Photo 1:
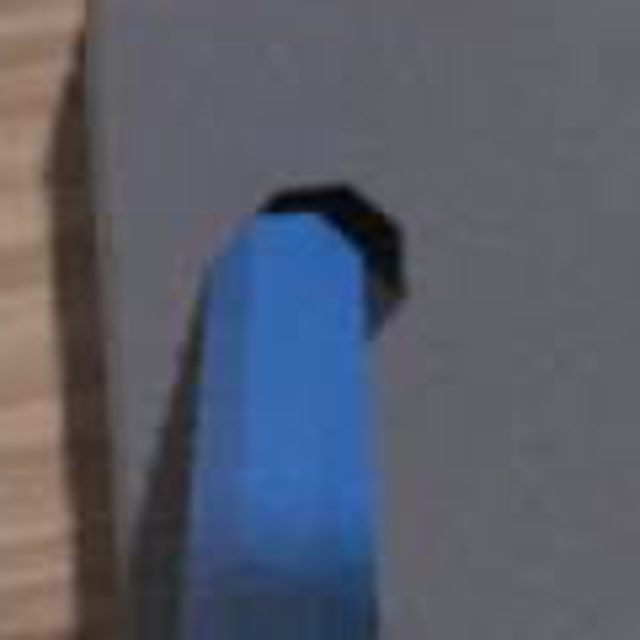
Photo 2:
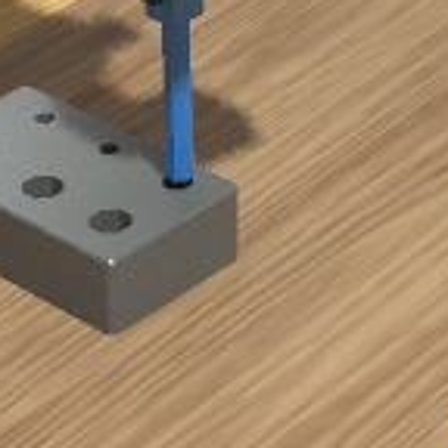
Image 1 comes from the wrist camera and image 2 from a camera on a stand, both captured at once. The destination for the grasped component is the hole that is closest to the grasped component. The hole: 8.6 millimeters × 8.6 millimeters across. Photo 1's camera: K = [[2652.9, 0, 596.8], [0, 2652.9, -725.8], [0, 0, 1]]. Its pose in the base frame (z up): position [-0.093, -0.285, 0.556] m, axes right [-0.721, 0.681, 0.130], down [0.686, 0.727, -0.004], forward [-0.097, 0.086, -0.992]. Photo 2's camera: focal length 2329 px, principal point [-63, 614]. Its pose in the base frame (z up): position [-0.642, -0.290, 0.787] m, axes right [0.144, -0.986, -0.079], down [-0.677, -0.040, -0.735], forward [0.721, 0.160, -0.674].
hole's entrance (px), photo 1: [317, 275]
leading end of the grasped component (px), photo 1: [286, 288]
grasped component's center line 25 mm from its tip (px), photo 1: [281, 555]
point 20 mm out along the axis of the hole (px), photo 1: [329, 446]
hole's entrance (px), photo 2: [177, 181]
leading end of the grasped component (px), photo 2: [181, 175]
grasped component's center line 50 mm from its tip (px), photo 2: [174, 14]
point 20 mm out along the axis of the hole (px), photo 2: [176, 121]
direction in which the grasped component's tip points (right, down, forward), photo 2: [0.10, 0.77, 0.63]
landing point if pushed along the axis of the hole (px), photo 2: [181, 179]
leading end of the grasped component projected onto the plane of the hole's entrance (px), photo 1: [285, 277]

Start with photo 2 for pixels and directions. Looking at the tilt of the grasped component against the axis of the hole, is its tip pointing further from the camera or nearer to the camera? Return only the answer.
nearer

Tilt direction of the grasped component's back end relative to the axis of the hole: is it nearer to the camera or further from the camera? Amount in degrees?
further, 3°

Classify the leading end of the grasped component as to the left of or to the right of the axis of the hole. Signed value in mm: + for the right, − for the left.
1

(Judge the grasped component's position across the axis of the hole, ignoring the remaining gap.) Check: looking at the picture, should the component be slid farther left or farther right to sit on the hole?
Farther left

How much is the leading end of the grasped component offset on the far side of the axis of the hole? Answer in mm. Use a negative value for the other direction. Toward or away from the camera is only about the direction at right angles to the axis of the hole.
1

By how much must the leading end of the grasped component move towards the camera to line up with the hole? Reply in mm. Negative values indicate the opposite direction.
1

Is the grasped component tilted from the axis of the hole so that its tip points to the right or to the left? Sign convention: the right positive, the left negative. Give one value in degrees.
1

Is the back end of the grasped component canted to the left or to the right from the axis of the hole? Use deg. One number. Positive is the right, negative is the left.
-1

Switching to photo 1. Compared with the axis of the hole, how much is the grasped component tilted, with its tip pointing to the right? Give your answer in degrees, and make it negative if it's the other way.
1
